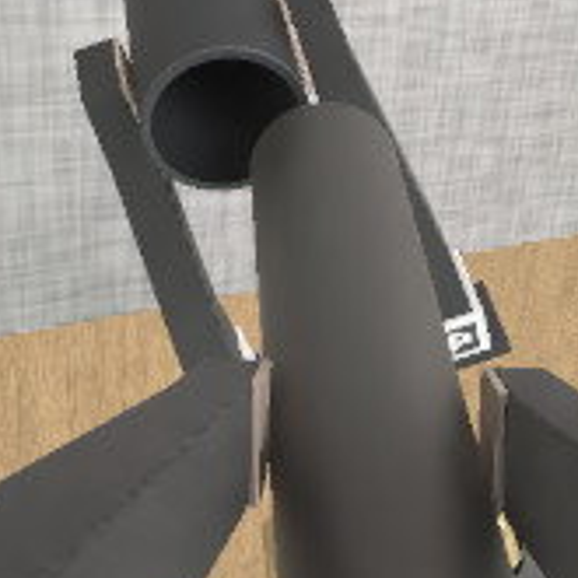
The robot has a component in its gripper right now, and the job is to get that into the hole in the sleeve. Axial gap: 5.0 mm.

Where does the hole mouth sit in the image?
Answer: (225, 123)
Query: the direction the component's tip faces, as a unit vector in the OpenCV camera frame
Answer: [-0.08, -0.61, 0.78]
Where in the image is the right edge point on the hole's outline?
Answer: (298, 105)
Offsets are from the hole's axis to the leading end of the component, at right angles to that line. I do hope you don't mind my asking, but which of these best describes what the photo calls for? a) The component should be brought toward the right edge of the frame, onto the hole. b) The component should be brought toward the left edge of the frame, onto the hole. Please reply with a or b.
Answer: b
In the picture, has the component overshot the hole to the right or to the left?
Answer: It has overshot to the right.
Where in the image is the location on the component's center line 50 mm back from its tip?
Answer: (351, 331)
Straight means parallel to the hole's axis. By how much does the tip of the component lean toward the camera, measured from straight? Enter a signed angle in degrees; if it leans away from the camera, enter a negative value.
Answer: -9°
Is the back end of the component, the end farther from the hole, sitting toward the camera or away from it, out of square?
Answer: Toward the camera
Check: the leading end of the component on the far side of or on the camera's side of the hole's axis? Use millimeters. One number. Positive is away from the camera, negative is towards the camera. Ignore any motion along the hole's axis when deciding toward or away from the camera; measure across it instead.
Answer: +10
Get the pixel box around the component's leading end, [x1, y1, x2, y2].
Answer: [261, 107, 383, 217]
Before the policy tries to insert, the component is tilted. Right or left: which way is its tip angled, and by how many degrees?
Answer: Right, 4 degrees
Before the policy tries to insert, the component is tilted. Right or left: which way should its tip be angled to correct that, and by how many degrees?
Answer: Left, 4 degrees
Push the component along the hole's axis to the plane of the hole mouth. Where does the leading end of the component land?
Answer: (317, 147)
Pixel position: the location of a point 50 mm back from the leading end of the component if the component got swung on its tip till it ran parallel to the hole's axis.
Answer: (382, 364)
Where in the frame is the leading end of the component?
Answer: (322, 164)
